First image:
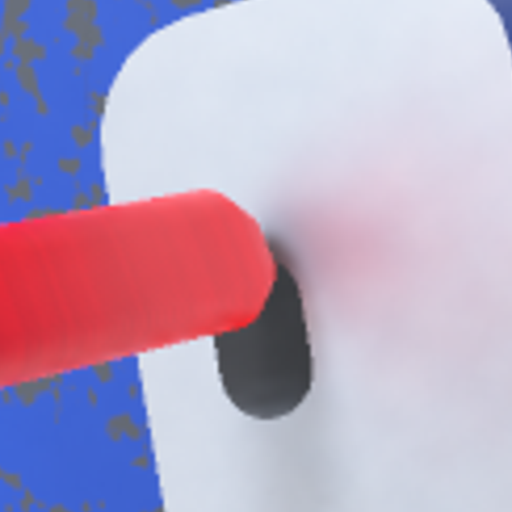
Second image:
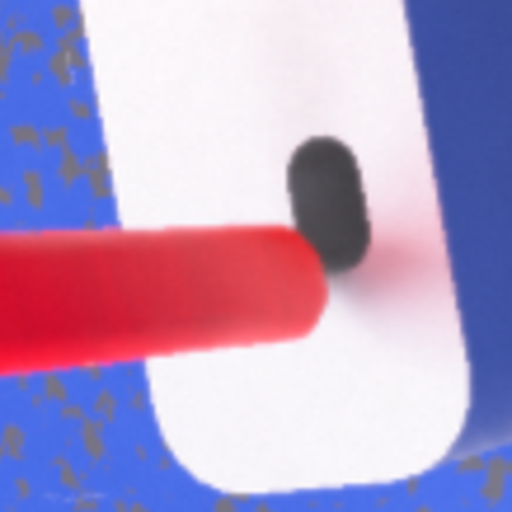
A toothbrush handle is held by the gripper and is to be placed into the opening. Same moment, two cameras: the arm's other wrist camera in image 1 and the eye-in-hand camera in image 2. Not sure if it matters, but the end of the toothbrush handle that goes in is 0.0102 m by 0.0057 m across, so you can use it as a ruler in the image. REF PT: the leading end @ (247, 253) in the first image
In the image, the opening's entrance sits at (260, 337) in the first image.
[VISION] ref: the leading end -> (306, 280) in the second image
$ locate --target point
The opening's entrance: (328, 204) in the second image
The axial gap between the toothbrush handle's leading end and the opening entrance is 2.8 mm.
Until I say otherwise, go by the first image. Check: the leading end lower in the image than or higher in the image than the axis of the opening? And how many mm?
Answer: higher, 6.1 mm

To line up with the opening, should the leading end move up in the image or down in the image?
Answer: down
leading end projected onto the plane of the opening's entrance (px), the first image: (265, 251)
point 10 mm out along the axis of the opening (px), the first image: (191, 346)

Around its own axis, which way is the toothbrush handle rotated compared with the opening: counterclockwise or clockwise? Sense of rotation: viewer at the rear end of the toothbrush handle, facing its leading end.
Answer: counterclockwise

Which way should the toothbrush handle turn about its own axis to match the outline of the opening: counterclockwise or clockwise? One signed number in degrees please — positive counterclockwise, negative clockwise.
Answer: -10

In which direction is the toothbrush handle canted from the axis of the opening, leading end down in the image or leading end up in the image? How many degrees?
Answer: up, 4°

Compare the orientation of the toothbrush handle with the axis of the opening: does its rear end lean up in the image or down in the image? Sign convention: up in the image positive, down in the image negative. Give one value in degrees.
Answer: -4
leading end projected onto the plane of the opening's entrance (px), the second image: (324, 276)
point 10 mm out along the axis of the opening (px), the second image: (262, 214)
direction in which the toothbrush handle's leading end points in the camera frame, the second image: [0.67, -0.06, 0.74]
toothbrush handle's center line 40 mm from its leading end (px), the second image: (28, 301)

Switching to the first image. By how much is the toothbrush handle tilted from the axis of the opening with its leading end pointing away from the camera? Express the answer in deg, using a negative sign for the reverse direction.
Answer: -3
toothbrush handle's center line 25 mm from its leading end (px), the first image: (46, 296)

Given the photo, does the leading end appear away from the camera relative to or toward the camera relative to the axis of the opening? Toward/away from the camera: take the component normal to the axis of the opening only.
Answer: toward

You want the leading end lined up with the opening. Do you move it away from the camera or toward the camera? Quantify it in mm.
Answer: away, 1.0 mm
